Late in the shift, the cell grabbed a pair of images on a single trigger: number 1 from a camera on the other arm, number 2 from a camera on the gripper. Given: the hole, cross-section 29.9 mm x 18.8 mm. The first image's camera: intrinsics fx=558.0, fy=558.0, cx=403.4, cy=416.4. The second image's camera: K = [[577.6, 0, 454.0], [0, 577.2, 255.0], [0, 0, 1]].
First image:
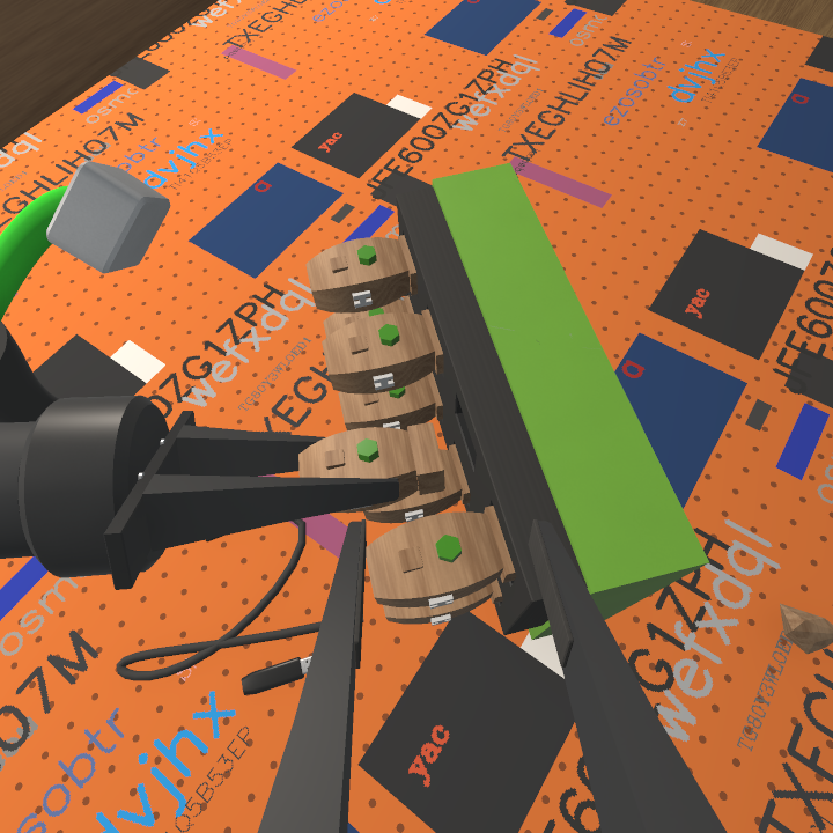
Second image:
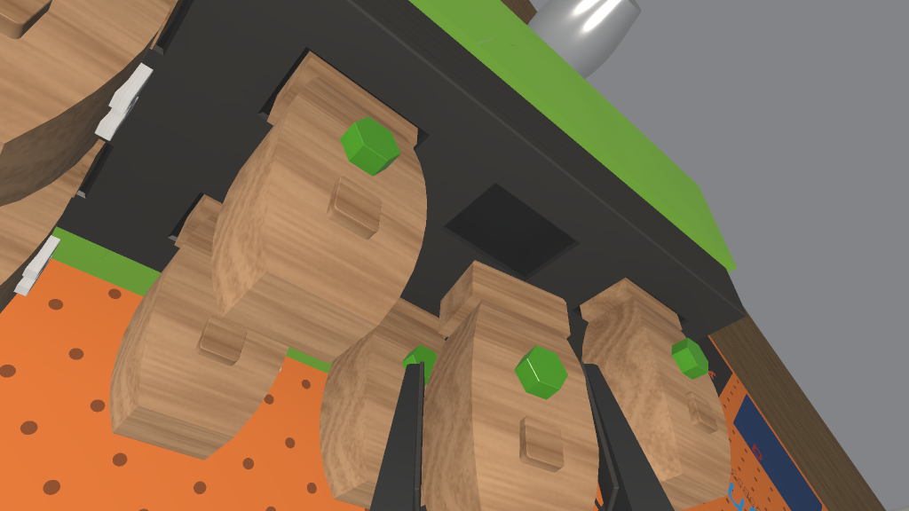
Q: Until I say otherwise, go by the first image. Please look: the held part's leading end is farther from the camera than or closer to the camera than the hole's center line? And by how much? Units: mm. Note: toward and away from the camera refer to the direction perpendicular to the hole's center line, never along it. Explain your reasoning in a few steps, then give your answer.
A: The first image: tip at (438, 455), hole at (464, 432)
The second image: tip at (503, 297), hole at (511, 236)
Let g be the gap along the axis, d the offset away from the first image's camera, and s the offset downward in the first image
s ≈ 7.4 mm
In the first image it looks 14.0 mm out along the axis: 0.99 g + 0.16 d = 14.0
In the second image it looks -3.7 mm across the axis (right is positive): -0.96 d + 0.28 s = -3.7
Solving: g = 13.2 mm, d = 6.0 mm
Final answer: Farther, 6.0 mm
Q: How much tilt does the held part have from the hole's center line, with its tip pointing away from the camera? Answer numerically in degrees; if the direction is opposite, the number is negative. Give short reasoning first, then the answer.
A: If it were straight, the held part would be seen about 84° from end-on
It's seen about 85° from end-on
Its tail end leans 85 - 84 = 1° farther from the camera, so its tip points closer to the camera
Final answer: -1
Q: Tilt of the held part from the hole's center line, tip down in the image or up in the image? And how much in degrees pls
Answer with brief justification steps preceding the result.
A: Tip at (438, 455)
50 mm back along its center line: (330, 475)
If it were straight, that would be at (331, 481)
The difference has a component of 6.7 px up in the image
At about 2.22 px/mm, that's 6.7 / 2.22 = 3.0 mm
Its tail end leans asin(3.0 / 50) = 3° that way, so its tip points down in the image
Final answer: Down, 3 degrees
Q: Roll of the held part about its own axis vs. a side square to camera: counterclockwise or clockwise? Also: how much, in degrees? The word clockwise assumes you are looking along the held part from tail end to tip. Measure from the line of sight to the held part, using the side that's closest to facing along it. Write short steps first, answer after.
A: Across its tip, its midline runs from (433, 433) to (444, 479)
Square to the camera, that would run from (433, 427) to (444, 484)
So it's rolled about 35° counterclockwise
Final answer: Counterclockwise, 35 degrees
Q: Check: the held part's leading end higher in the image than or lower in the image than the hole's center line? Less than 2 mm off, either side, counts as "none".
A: Lower
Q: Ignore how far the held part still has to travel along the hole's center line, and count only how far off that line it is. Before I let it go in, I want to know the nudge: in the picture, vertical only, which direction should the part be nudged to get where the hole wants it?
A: Up
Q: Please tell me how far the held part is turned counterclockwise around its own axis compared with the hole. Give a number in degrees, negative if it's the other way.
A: +12
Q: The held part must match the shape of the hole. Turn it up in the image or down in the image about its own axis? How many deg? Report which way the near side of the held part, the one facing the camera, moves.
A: Down, 12 degrees
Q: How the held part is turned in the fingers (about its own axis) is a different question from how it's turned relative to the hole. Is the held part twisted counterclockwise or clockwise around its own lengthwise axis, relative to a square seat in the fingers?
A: Clockwise
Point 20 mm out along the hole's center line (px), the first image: (421, 443)
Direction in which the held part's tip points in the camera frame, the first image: [0.98, -0.17, 0.03]
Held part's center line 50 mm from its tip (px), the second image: (508, 487)
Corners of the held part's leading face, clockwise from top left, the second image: (474, 260), (562, 298), (527, 331), (444, 296)
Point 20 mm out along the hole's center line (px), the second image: (517, 294)
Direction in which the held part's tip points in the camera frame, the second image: [0.04, -0.69, 0.72]
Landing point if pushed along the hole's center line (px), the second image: (499, 260)
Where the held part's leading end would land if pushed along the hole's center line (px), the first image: (466, 449)
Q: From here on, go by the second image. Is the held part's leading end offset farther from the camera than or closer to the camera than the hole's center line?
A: Farther
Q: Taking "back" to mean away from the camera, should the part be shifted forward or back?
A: forward
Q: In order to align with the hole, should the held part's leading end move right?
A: Yes
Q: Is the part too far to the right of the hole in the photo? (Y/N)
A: N
